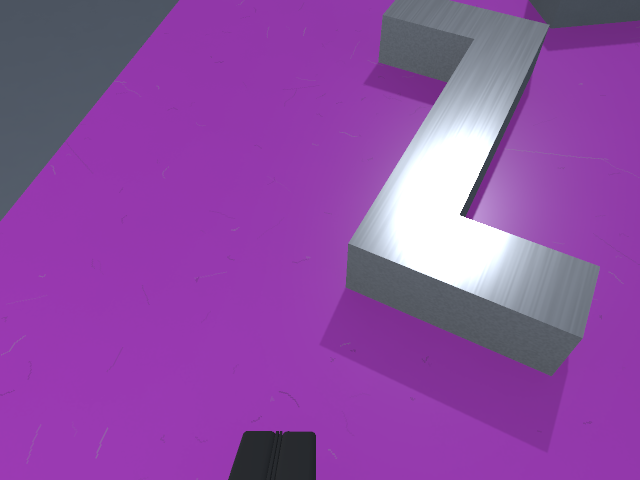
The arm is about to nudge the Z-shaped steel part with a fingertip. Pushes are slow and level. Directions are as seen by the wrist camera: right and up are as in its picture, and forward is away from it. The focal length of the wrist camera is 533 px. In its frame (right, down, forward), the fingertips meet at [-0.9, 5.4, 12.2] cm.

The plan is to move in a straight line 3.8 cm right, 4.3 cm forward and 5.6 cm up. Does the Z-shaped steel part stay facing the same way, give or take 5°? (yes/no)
yes

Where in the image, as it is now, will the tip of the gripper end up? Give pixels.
[413, 234]

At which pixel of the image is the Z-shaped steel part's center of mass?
[461, 138]
